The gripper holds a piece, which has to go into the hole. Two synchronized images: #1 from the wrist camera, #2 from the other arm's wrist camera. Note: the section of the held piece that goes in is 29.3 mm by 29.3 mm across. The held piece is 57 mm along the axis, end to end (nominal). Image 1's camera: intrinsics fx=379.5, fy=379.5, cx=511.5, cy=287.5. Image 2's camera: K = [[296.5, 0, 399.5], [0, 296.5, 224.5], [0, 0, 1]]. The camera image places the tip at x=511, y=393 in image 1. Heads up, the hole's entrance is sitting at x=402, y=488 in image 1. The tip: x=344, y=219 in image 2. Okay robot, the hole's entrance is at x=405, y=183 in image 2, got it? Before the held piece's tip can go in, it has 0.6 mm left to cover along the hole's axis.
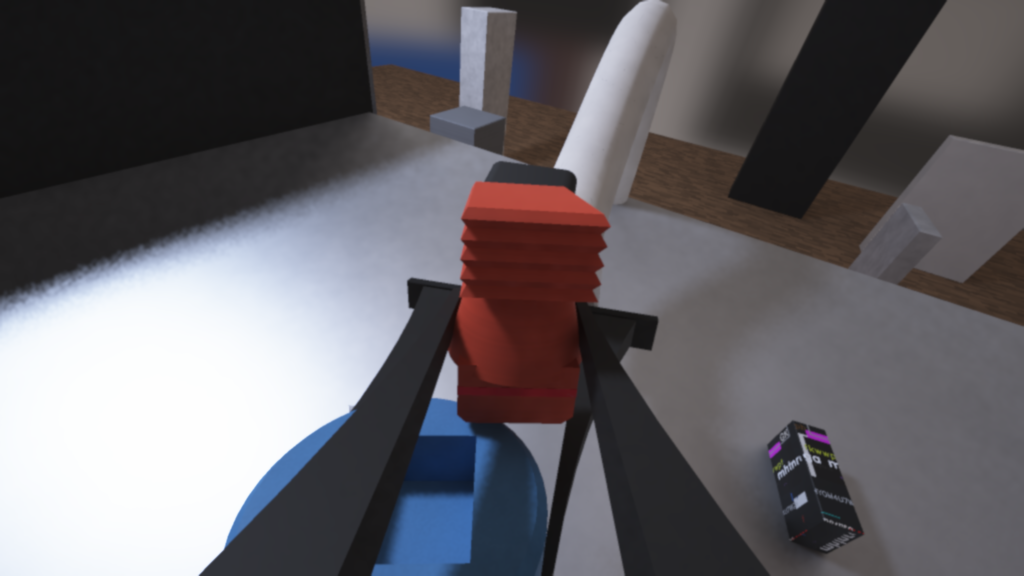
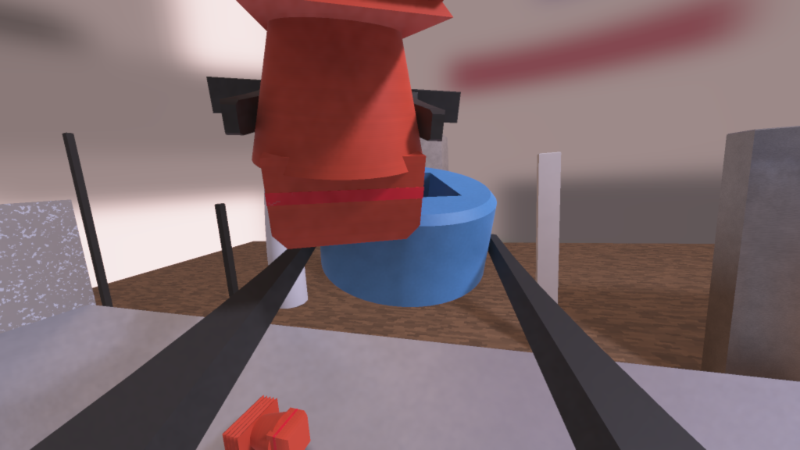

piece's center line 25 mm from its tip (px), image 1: x=517, y=316
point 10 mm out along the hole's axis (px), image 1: x=399, y=454
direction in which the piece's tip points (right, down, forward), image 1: [-0.06, 0.93, 0.37]
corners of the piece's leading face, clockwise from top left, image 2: x=293, y=203, x=383, y=198, x=406, y=238, x=287, y=249
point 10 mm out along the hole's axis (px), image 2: x=407, y=156
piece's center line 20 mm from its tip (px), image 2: x=341, y=136
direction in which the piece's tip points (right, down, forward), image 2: [-0.05, 0.90, 0.43]
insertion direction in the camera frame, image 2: [-0.05, 0.91, 0.41]
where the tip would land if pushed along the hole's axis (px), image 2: x=344, y=221
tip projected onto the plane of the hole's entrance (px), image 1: x=511, y=394
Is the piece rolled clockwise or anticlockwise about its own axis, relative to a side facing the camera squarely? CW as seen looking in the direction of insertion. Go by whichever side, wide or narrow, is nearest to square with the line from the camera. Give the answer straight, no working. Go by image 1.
anticlockwise
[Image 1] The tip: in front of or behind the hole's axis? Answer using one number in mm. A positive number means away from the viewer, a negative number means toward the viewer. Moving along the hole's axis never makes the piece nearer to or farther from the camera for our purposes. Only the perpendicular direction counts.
29.6
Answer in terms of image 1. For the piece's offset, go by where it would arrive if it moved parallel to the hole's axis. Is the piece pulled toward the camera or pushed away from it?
pushed
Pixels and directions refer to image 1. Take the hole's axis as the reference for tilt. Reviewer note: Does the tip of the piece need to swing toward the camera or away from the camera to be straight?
The tip needs to swing 2° away from the camera.
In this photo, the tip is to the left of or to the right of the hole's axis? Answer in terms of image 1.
right
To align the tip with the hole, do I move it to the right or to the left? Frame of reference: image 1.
left
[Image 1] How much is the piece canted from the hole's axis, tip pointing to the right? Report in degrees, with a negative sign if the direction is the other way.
-1
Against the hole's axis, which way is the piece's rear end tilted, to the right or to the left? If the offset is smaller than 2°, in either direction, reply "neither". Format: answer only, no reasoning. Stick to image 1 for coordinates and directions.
neither
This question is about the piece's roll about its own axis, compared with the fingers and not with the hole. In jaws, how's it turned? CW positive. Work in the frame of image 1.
-5°
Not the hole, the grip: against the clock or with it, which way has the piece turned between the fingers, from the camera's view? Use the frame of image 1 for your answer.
against
